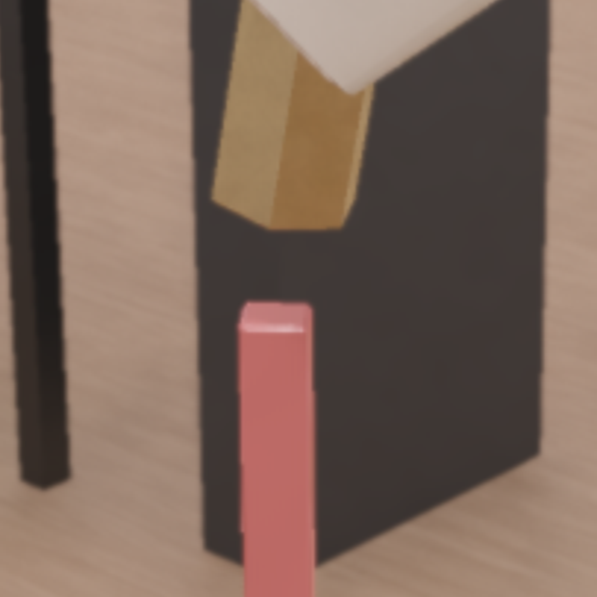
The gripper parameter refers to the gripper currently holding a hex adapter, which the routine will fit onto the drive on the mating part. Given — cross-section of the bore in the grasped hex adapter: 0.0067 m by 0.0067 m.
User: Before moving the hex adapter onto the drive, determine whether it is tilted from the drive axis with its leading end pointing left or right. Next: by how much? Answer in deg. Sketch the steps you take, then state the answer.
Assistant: Leading end at (283, 201)
10 mm back along its center line: (299, 104)
If it were straight, that would be at (282, 100)
The difference has a component of 17.2 px right
At about 11.0 px/mm, that's 17.2 / 11.0 = 1.6 mm
Its rear end leans asin(1.6 / 10) = 9° that way, so its leading end points left
So: 9 degrees left

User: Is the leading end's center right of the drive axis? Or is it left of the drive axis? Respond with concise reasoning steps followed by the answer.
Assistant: Leading end at (283, 201), drive at (275, 313)
Gap along the axis ≈ 10.6 mm
Pushed straight on, it lands at (285, 305)
Its miss has a component of 9.5 px right
Scale that way ≈ 10.73 px/mm
Offset = 9.5 / 10.73 = 0.9 mm
So: right

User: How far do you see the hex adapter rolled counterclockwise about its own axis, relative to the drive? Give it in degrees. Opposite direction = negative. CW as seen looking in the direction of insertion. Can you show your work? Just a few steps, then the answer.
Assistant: Across its leading end, its midline runs from (219, 187) to (347, 215)
Matched to the drive, that would run from (218, 190) to (347, 212)
So it's rolled about 7° clockwise
So: -7
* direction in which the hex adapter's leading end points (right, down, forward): [-0.24, 0.88, 0.41]
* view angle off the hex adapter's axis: 66 degrees
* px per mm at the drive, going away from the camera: 4.0
